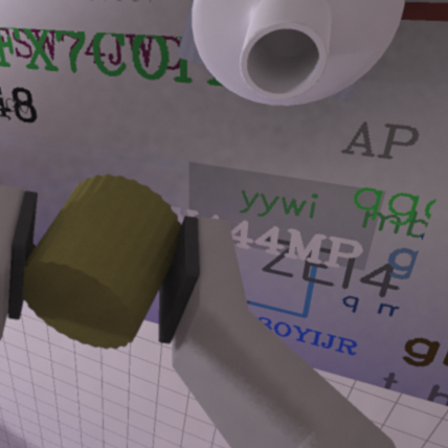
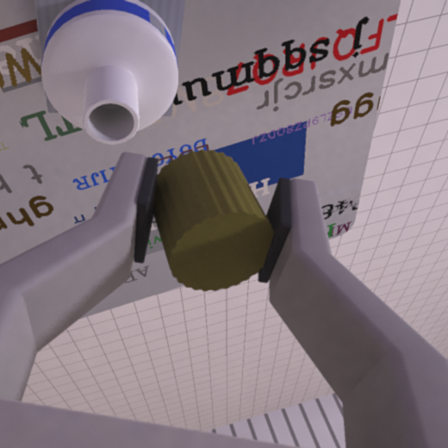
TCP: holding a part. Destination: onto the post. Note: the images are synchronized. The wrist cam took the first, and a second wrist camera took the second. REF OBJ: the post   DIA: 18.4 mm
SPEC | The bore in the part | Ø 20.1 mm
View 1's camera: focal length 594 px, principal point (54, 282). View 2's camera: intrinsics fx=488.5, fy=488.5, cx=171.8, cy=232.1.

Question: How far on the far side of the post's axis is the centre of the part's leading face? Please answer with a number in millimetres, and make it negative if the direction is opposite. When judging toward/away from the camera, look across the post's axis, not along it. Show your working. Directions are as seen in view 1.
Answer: View 1: leading end at (125, 221), post at (282, 62)
View 2: leading end at (196, 190), post at (111, 122)
Let g be the gap along the axis, d the offset away from view 1's camera, and s the offset to the right in view 1
s ≈ -21.3 mm
In view 1 it looks 31.0 mm out along the axis: 0.44 g + 0.89 d + 0.15 s = 31.0
In view 2 it looks 15.7 mm out along the axis: 0.6 g - 0.8 d + 0.03 s = 15.7
Solving: g = 47.3 mm, d = 15.0 mm
So: +15.0

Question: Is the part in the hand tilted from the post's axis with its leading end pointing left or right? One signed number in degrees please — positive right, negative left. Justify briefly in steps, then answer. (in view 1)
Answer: Leading end at (125, 221)
20 mm back along its center line: (81, 296)
If it were straight, that would be at (96, 293)
The difference has a component of 14.7 px left
At about 5.59 px/mm, that's 14.7 / 5.59 = 2.6 mm
Its back end leans asin(2.6 / 20) = 7° that way, so its leading end points right
So: +7

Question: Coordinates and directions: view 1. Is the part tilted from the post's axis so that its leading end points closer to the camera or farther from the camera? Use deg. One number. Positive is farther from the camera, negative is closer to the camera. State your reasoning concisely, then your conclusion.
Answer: Leading end at (125, 221)
20 mm back along its center line: (81, 296)
If it were straight, that would be at (96, 293)
The difference has a component of 8.8 px farther from the camera
At about 3.61 px/mm, that's 8.8 / 3.61 = 2.4 mm
Its back end leans asin(2.4 / 20) = 7° that way, so its leading end points closer to the camera
So: -7
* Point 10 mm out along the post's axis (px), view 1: (278, 84)
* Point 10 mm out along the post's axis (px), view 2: (111, 142)
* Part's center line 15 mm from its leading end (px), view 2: (213, 230)
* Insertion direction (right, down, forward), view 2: [-0.08, -0.76, 0.64]
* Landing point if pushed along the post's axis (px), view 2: (179, 82)
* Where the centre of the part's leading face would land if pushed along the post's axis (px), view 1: (173, 100)

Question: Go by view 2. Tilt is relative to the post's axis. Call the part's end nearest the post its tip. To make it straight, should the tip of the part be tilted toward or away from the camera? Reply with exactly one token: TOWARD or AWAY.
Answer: TOWARD

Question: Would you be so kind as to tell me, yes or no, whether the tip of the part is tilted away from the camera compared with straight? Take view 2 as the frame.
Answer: Yes

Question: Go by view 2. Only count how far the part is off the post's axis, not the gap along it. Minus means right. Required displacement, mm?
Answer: 22.4 mm

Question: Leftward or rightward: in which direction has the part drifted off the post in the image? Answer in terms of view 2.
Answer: Rightward
